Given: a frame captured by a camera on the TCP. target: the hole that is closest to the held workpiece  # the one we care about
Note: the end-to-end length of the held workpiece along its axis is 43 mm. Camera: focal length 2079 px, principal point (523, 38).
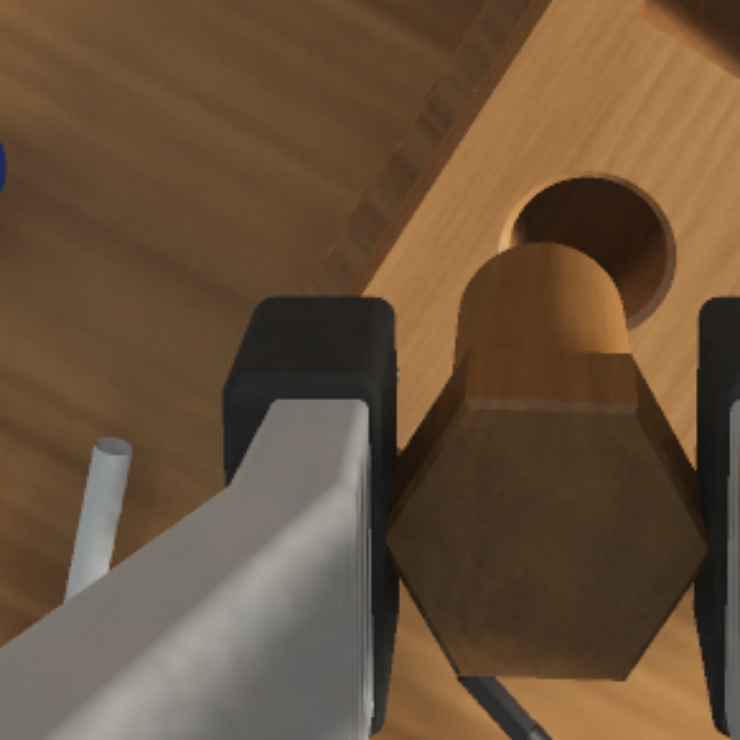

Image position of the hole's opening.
(587, 256)
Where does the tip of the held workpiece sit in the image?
(540, 322)
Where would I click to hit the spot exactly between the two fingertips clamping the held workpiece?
(546, 462)
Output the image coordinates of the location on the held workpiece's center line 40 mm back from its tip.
(545, 522)
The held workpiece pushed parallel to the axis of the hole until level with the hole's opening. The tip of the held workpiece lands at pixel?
(552, 231)
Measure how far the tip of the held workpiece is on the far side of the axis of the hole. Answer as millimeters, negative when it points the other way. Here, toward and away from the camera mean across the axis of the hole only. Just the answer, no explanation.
-2.1
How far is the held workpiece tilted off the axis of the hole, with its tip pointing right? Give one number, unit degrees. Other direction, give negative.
-3
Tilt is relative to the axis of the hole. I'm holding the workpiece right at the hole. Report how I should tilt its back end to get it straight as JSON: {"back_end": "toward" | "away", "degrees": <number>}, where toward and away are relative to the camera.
{"back_end": "away", "degrees": 2}
